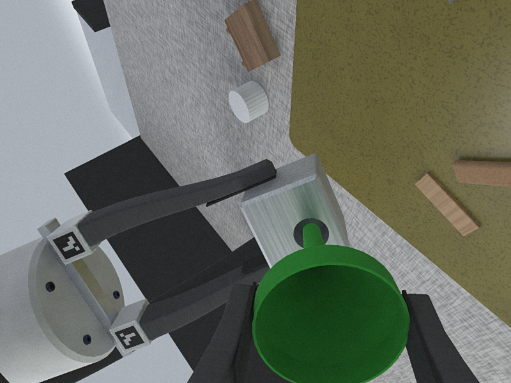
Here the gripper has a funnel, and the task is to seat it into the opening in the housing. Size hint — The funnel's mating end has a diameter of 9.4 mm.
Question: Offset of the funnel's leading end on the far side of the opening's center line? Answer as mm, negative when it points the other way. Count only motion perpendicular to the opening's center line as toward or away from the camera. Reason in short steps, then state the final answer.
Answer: Leading end at (311, 230), opening at (311, 234)
Gap along the axis ≈ 0.4 mm
Pushed straight in, it lands at (311, 230)
Its miss has a component of 3.8 px closer to the camera
Scale that way ≈ 2.05 px/mm
Offset = 3.8 / 2.05 = 1.9 mm
Final answer: -1.9
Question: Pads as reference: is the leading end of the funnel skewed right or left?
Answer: left
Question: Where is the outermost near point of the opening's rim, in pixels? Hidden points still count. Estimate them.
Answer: (310, 218)
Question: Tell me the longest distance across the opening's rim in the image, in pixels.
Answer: 36
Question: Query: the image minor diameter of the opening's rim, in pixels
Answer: 32
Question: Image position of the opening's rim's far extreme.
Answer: (311, 249)
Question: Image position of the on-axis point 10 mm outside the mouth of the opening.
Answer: (311, 245)
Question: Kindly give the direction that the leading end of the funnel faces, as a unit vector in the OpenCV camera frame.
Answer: [0.04, -0.36, 0.93]
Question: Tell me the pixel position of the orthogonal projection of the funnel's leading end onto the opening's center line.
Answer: (311, 234)
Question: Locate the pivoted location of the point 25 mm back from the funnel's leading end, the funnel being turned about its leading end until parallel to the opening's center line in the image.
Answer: (311, 260)
